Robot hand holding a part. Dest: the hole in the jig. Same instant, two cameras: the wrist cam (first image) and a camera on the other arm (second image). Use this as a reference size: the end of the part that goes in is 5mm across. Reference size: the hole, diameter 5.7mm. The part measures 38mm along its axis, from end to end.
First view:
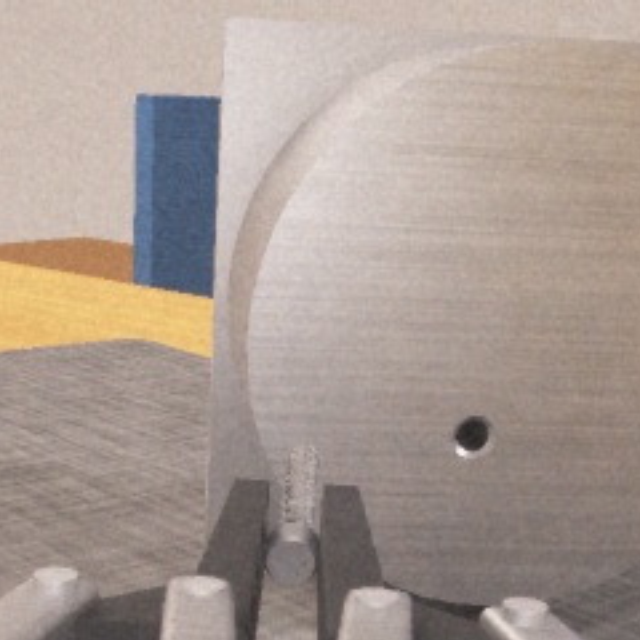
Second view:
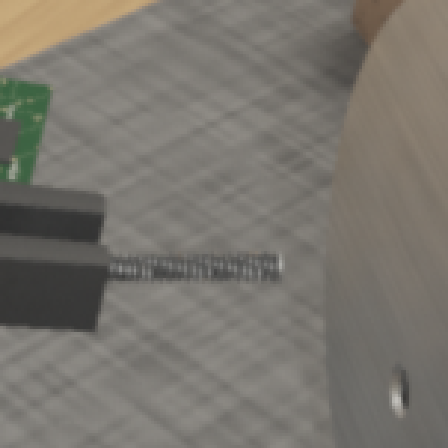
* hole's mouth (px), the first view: (474, 437)
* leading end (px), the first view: (304, 457)
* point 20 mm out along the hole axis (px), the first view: (505, 470)
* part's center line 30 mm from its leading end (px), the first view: (293, 538)
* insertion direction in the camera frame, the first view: [-0.09, -0.41, 0.91]
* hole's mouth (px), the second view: (399, 390)
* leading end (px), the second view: (281, 266)
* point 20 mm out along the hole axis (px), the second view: (264, 395)
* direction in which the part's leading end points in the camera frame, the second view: [1.00, 0.00, 0.08]
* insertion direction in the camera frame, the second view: [0.96, 0.03, 0.28]
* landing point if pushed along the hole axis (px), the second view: (337, 265)
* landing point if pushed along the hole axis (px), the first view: (297, 442)
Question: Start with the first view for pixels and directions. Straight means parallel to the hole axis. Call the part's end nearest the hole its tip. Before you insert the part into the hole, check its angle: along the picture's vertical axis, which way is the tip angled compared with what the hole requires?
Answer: Up
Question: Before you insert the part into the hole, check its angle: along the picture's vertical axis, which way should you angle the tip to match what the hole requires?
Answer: Down
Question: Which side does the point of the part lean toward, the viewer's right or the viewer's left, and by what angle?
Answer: The viewer's right, 10°
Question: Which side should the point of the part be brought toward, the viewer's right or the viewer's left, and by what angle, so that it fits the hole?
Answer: The viewer's left, 10°
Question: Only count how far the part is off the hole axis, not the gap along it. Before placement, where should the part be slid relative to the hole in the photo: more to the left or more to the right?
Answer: It should be slid more to the right.
